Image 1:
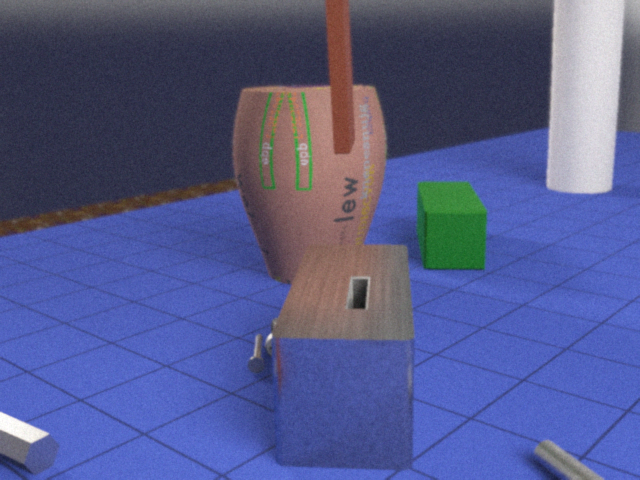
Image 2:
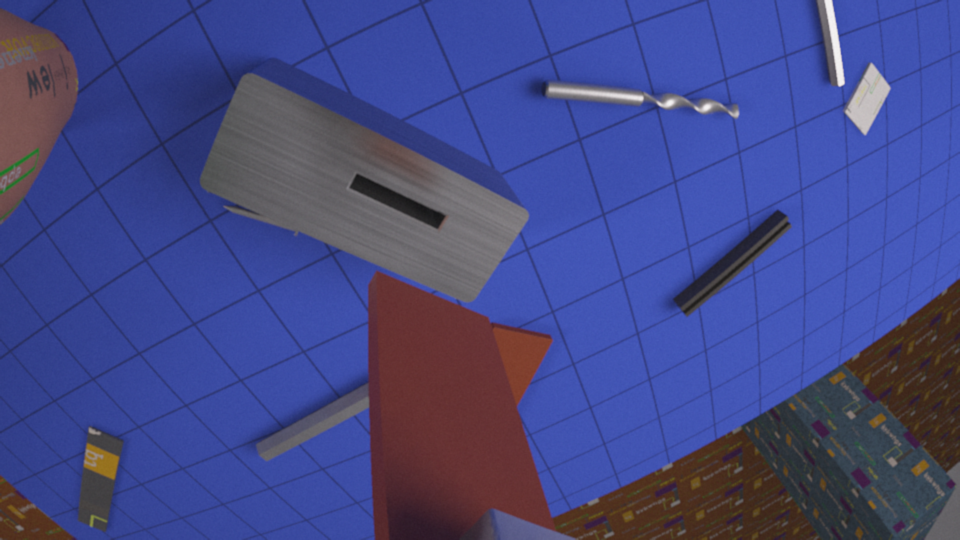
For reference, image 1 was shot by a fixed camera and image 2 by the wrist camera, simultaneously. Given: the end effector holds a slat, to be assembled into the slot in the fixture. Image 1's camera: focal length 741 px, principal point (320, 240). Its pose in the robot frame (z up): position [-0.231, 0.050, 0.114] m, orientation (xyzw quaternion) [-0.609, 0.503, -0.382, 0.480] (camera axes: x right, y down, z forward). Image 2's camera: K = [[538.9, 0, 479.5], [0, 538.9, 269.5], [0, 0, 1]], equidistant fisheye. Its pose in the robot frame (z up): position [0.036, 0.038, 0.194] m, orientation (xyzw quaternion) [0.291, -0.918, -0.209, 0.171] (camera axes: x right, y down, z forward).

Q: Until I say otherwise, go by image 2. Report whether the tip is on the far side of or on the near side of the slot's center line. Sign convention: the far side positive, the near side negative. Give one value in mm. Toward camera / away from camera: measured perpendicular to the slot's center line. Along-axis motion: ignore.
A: 7.1
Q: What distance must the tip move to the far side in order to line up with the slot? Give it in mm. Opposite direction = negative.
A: -7.1
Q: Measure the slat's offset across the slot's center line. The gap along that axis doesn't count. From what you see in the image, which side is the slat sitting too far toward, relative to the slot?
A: The right
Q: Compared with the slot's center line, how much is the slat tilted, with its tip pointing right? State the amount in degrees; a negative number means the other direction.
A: 1
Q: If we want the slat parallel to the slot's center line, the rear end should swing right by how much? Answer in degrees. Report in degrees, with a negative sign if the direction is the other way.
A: 1
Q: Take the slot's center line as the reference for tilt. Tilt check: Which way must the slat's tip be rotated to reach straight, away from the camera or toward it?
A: The tip must be rotated 2° away from the camera.
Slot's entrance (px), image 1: (358, 291)
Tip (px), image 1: (345, 146)
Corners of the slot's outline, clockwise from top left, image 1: (352, 277), (368, 277), (365, 308), (347, 308)
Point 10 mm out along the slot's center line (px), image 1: (358, 261)
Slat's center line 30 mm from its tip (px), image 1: (339, 42)
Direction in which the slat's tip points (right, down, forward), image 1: [0.06, 0.97, 0.24]
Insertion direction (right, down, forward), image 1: [0.02, 0.97, 0.25]
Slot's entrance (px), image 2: (398, 202)
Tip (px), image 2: (430, 301)
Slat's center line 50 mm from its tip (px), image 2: (460, 468)
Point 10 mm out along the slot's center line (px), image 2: (400, 215)
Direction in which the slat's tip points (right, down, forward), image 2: [-0.17, -0.52, 0.84]
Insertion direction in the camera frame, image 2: [-0.19, -0.48, 0.85]
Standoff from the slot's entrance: 47.4 mm
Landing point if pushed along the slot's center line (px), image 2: (413, 221)
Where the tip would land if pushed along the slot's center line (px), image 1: (346, 298)
